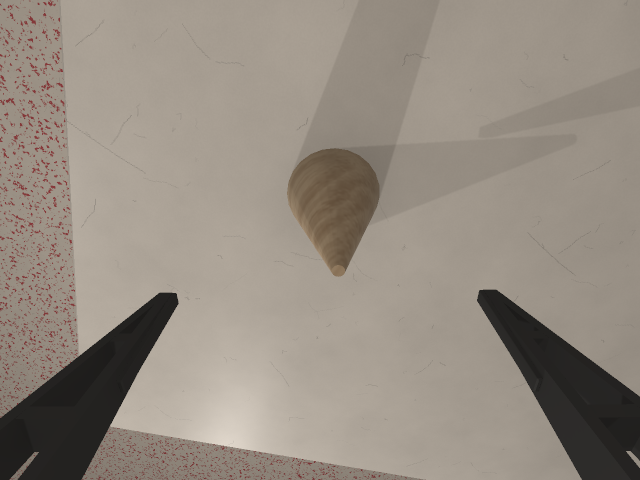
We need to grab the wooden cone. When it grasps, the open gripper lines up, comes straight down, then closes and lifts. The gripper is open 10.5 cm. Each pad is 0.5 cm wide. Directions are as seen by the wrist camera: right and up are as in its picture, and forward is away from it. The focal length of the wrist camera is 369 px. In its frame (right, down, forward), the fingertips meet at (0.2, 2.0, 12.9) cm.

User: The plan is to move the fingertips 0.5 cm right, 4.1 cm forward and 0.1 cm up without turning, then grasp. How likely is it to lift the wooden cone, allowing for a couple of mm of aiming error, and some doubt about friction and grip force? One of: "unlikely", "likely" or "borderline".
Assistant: unlikely
